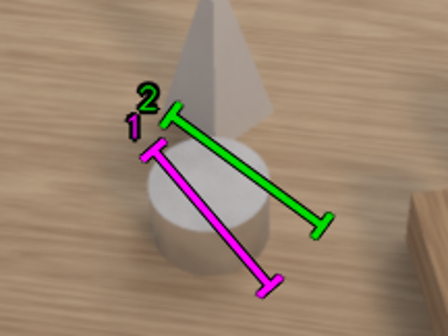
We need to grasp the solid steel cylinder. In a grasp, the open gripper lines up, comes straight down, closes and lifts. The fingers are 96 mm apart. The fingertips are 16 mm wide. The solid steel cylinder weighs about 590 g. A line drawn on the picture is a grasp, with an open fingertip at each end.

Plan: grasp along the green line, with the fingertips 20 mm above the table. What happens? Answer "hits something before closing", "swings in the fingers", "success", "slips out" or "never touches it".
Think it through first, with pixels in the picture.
Open fingertips: (171, 115) and (322, 225)
Way in: clear.
The fingers overlap it by 13 mm from their tips.
They meet a corner or a slope.
That's too steep for friction to hold.
Answer: slips out
